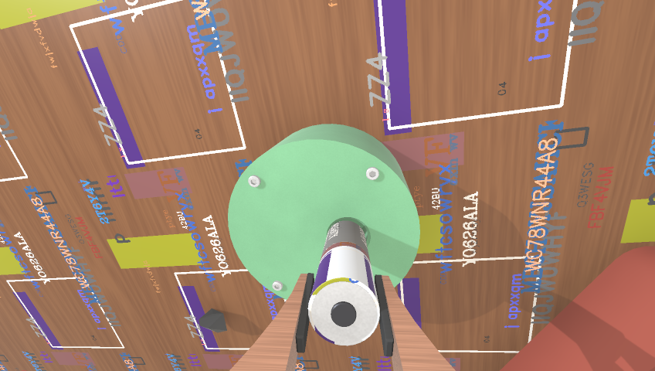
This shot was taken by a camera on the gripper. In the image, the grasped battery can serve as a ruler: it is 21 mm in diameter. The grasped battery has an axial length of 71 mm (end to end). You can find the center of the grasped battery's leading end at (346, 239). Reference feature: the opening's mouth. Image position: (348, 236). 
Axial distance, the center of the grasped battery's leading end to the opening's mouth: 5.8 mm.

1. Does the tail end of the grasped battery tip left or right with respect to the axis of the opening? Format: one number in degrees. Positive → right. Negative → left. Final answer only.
2

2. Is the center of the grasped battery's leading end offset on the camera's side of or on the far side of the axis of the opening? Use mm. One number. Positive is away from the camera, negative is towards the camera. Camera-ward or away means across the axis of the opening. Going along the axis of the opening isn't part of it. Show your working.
Tip at (346, 239), opening at (348, 236)
Gap along the axis ≈ 5.8 mm
Pushed straight in, it lands at (346, 233)
Its miss has a component of 2.9 px towards the camera
Scale that way ≈ 1.52 px/mm
Offset = 2.9 / 1.52 = 1.9 mm
=> -1.9

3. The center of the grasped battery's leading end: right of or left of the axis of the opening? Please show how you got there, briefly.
Tip at (346, 239), opening at (348, 236)
Gap along the axis ≈ 5.8 mm
Pushed straight in, it lands at (346, 233)
Its miss has a component of 2.0 px left
Scale that way ≈ 1.77 px/mm
Offset = 2.0 / 1.77 = 1.1 mm
=> left

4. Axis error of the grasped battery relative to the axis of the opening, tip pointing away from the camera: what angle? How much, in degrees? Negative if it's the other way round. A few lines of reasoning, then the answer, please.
Tip at (346, 239)
50 mm back along its center line: (344, 281)
If it were straight, that would be at (336, 311)
The difference has a component of 27.6 px towards the camera
At about 2.11 px/mm, that's 27.6 / 2.11 = 13.1 mm
Its tail end leans asin(13.1 / 50) = 15° that way, so its tip points away from the camera
=> 15

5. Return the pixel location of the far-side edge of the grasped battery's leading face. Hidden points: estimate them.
(343, 257)

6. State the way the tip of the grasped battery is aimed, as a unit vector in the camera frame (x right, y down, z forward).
[0.08, -0.11, 0.99]

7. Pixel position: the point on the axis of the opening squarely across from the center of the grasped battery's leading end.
(347, 242)
